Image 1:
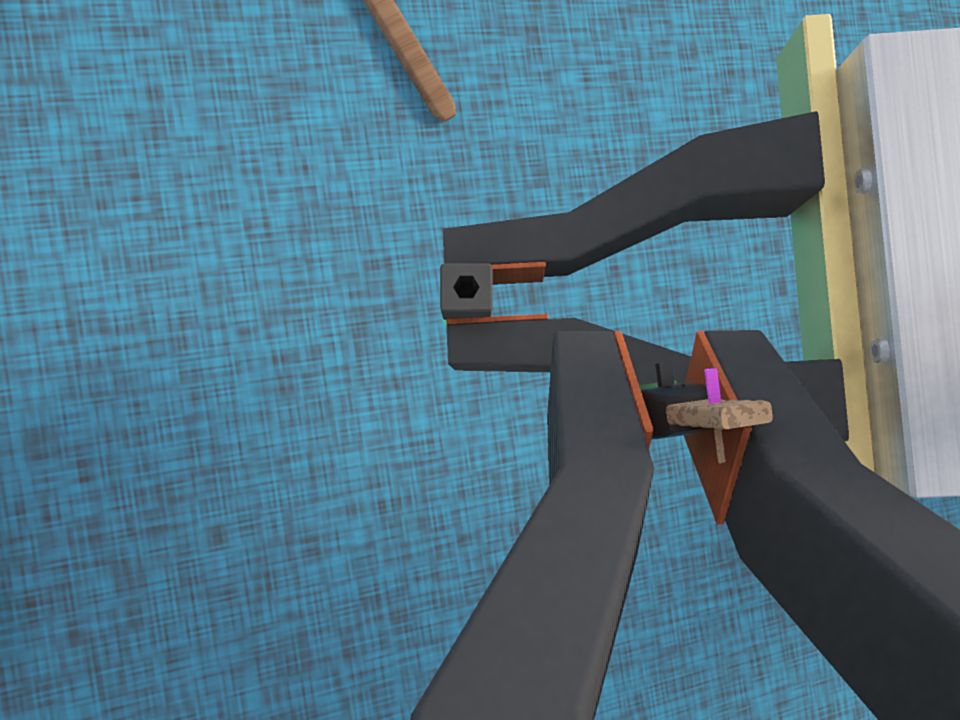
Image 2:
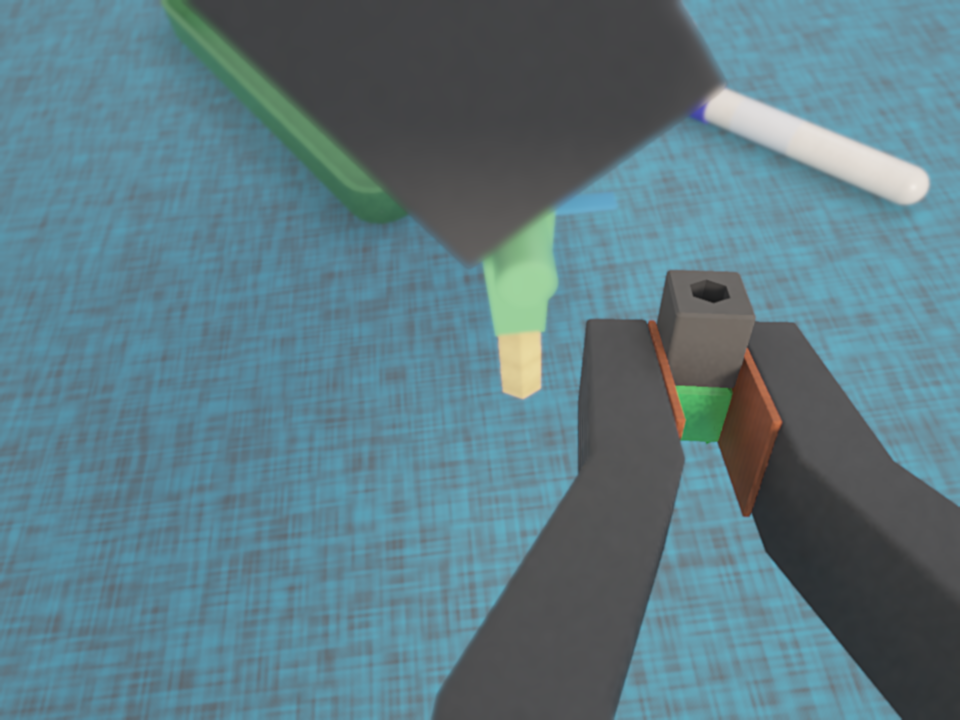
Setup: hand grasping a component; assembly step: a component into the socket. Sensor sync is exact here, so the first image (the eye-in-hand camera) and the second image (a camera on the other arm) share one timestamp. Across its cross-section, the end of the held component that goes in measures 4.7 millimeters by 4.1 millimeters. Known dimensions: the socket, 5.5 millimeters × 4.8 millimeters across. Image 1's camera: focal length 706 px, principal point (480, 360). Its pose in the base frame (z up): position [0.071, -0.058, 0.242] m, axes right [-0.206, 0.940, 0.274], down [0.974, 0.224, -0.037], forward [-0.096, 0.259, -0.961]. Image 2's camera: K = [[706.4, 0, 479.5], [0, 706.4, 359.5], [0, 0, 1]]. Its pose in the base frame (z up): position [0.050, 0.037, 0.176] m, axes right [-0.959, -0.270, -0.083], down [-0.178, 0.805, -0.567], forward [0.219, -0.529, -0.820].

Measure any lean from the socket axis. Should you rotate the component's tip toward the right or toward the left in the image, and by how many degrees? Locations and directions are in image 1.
Toward the right, 11°
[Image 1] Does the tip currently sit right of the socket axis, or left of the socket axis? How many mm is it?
right, 20 mm
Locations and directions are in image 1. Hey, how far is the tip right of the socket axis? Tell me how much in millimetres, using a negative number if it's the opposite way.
20
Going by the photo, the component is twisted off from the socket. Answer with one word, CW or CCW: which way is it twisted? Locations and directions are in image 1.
CCW
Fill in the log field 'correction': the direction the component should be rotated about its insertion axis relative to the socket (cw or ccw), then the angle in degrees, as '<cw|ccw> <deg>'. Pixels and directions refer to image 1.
cw 7
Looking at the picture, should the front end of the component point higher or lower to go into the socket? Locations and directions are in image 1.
lower
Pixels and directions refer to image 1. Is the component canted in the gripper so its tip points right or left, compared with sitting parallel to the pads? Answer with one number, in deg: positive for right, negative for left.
-11
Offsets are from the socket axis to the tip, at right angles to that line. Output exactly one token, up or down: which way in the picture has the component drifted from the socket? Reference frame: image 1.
down
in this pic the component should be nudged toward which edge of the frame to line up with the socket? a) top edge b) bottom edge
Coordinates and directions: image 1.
a
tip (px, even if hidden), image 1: (565, 404)
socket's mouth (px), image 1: (466, 287)
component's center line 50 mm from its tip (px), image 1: (690, 411)
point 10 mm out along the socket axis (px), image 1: (465, 276)
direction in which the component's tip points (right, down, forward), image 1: [-0.20, 0.04, 0.98]
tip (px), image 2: (520, 382)
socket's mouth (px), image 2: (709, 291)
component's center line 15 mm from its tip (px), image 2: (516, 285)
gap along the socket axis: 1 mm
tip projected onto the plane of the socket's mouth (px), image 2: (520, 385)
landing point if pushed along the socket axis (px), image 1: (565, 404)
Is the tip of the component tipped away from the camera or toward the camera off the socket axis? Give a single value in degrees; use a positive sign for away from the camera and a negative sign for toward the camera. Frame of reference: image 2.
11
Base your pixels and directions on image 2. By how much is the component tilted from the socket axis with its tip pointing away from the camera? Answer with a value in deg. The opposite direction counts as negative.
11
